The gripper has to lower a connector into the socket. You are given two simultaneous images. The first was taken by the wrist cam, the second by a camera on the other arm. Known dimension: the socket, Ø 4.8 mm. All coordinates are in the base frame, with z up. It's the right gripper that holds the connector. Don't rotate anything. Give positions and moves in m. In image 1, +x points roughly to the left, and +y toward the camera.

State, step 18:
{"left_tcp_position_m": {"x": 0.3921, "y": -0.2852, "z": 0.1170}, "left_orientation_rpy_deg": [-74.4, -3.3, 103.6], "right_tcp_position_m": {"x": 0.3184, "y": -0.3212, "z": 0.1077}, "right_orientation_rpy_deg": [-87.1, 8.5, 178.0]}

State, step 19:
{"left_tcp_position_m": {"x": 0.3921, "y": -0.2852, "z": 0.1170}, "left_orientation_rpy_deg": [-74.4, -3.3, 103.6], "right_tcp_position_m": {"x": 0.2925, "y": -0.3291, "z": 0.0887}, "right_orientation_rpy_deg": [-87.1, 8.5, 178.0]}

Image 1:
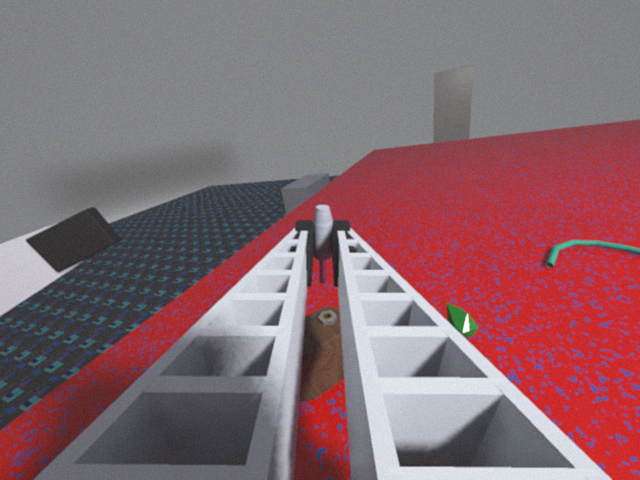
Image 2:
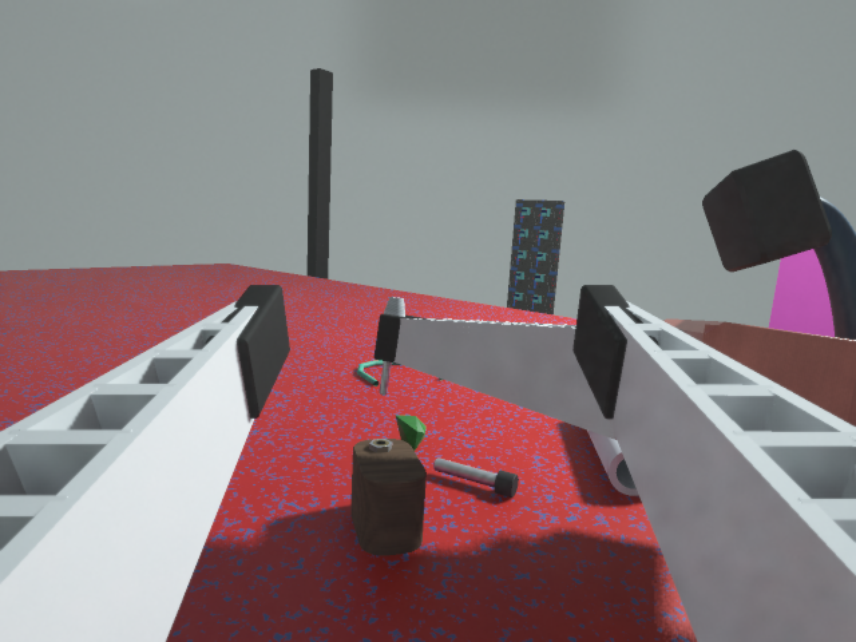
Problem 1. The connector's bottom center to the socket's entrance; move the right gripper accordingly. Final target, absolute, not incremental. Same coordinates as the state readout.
{"x": 0.2932, "y": -0.3287, "z": 0.0647}
